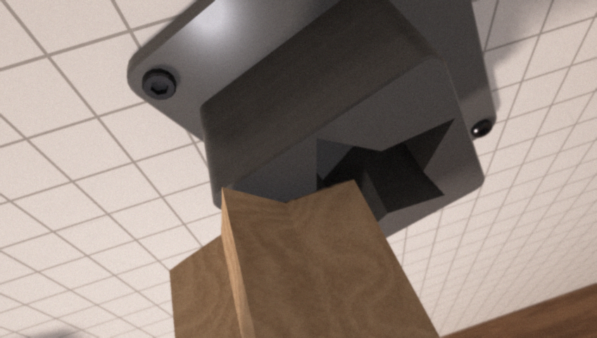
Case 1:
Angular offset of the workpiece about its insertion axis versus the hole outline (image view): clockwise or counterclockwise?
clockwise
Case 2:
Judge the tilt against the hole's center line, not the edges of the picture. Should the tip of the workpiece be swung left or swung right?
It should be swung right.
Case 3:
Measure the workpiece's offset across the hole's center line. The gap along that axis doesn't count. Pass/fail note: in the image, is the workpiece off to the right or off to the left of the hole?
Off to the left
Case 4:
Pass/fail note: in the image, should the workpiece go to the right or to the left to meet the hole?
To the right
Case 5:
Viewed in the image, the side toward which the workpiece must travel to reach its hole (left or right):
Right
